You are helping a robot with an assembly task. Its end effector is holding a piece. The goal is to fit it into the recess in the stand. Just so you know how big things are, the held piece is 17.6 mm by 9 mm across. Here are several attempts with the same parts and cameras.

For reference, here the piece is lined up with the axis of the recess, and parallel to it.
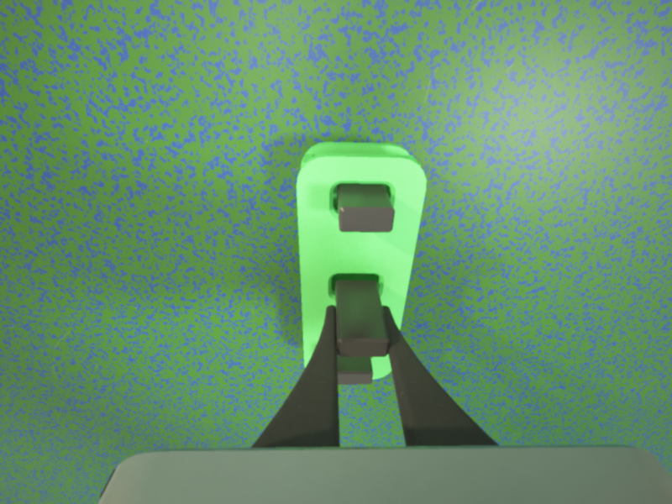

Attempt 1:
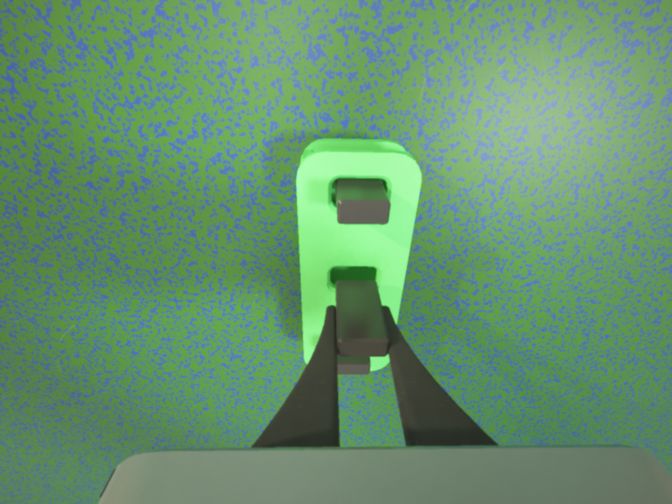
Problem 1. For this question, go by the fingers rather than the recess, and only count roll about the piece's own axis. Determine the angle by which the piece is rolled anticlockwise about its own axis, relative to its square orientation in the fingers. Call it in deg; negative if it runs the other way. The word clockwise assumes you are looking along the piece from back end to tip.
0.0
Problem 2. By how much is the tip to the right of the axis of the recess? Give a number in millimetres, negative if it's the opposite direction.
0
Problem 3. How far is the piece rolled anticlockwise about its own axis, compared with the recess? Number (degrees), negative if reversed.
0.0

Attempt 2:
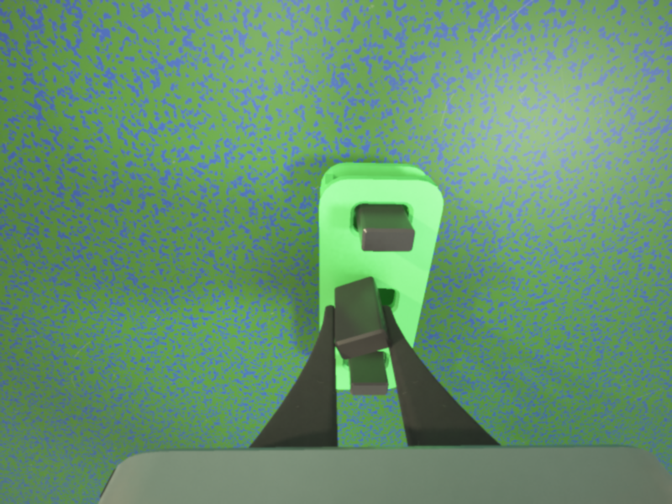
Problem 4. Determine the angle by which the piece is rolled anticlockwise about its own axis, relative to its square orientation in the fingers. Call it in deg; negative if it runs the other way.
22.0
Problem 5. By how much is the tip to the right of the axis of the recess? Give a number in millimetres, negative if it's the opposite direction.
-6
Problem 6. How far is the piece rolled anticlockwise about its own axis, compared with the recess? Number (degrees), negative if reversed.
22.0

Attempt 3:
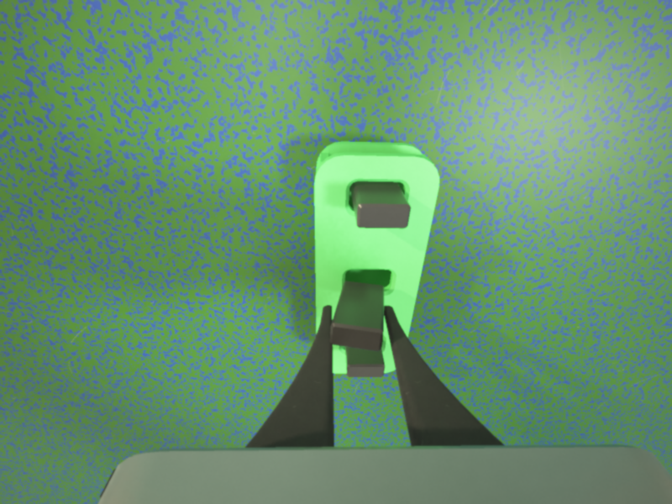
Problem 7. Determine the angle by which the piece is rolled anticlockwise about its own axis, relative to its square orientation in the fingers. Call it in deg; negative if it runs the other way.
-2.1
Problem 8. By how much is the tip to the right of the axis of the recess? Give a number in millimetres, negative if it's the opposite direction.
-3
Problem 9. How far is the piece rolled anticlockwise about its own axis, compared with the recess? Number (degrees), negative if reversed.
-1.2

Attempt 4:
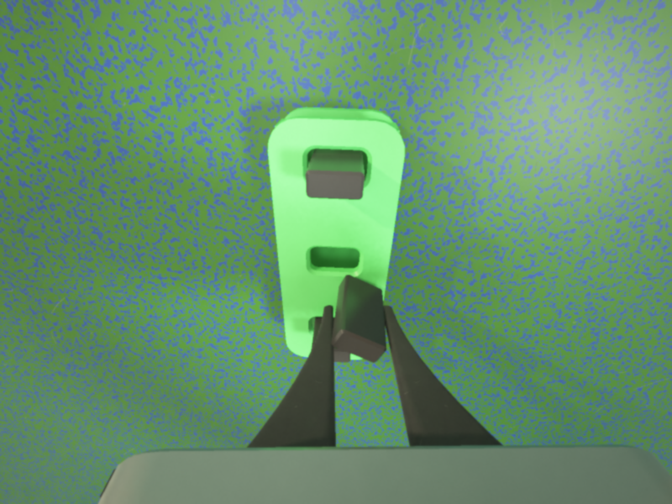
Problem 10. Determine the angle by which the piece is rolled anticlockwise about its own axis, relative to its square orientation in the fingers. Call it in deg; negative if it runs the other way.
-24.3
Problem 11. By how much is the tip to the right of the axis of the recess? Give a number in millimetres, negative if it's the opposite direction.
11
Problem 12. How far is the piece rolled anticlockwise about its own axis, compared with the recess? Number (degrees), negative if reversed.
-24.1
